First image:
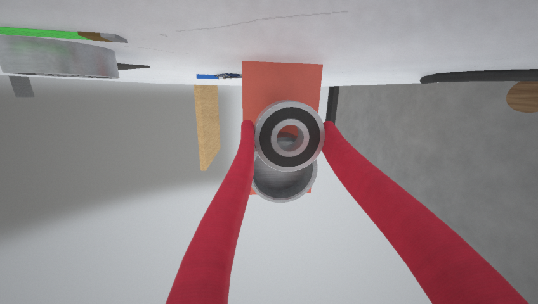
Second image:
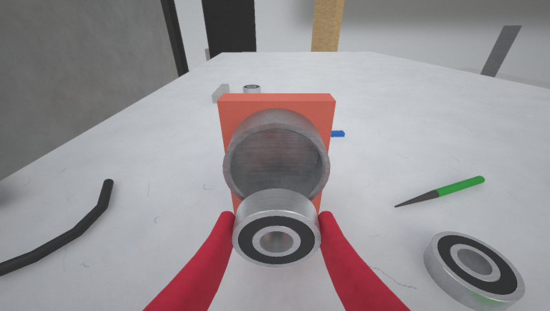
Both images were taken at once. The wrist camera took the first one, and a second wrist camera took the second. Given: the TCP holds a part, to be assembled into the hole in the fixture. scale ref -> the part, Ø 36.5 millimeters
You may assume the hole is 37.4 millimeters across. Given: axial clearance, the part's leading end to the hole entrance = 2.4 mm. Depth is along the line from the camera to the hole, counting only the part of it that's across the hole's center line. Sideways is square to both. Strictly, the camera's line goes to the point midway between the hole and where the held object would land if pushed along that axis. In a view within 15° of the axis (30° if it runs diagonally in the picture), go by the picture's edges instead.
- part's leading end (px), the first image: (285, 133)
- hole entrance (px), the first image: (283, 171)
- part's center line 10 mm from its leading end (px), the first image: (289, 137)
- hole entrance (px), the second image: (276, 173)
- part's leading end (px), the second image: (276, 219)
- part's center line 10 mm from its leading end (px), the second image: (276, 238)
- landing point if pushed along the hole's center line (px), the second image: (276, 215)
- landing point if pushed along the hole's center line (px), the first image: (285, 132)
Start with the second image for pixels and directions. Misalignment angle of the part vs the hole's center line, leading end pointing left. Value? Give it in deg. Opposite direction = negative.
0
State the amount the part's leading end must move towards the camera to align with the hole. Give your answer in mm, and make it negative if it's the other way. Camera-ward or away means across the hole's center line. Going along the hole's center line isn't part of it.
24.2
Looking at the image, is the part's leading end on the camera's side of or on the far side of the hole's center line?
far side
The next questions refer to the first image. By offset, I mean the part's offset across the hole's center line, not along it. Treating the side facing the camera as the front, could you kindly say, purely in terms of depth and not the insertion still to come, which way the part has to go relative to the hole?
Toward the back
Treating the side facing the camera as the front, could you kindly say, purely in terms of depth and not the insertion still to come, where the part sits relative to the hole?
In front of it
